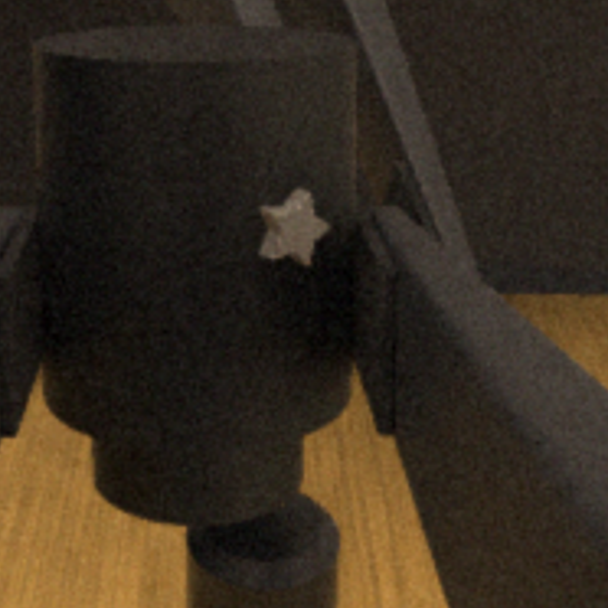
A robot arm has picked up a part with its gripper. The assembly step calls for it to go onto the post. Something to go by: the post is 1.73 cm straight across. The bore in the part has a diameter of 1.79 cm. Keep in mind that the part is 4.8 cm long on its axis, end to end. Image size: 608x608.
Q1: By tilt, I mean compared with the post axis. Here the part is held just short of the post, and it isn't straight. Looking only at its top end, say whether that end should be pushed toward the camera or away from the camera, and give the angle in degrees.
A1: Toward the camera, 11°

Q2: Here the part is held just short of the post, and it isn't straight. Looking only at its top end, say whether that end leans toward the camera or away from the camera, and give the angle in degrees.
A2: Away from the camera, 11°

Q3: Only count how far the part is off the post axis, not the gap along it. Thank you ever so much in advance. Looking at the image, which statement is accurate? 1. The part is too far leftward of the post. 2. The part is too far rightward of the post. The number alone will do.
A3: 1

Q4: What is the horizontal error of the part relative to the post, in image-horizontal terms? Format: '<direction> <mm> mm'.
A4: left 7 mm

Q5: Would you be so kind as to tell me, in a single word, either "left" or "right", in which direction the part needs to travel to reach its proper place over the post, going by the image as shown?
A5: right
